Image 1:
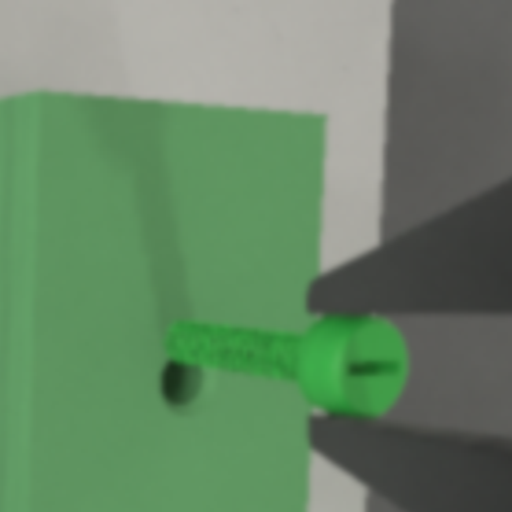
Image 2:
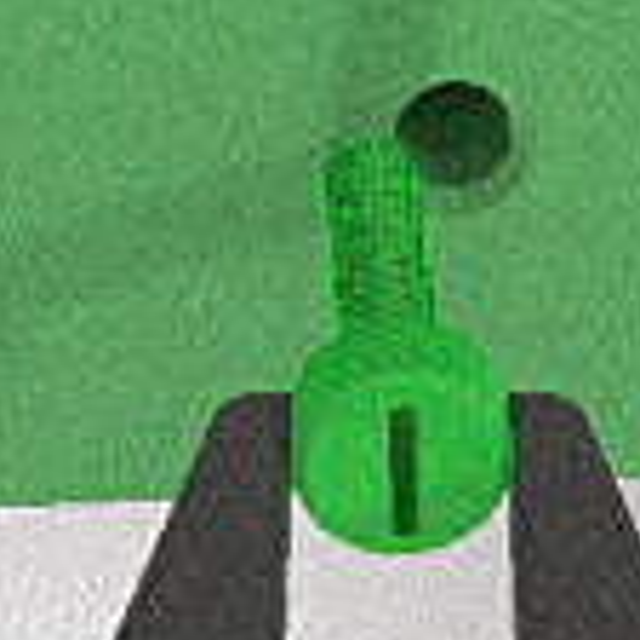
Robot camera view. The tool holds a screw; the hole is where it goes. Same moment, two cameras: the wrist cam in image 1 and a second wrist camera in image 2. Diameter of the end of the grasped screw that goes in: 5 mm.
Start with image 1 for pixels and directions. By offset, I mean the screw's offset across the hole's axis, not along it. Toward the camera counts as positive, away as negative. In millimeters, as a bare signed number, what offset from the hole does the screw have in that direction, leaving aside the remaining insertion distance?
2.3

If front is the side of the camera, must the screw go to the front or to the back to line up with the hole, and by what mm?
To the back, 2.3 mm.

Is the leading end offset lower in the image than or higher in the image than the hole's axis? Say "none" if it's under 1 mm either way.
higher

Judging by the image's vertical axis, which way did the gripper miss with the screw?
Up
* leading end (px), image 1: [180, 341]
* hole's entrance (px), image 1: [188, 380]
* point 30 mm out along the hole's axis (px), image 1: [412, 423]
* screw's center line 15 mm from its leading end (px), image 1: [279, 354]
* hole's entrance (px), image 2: [455, 144]
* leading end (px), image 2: [367, 176]
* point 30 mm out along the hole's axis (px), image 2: [522, 479]
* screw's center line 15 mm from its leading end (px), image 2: [386, 328]
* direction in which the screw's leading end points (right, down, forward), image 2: [-0.07, -0.48, 0.88]
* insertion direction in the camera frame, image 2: [-0.07, -0.48, 0.87]
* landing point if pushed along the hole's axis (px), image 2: [367, 174]
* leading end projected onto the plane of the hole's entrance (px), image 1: [179, 341]
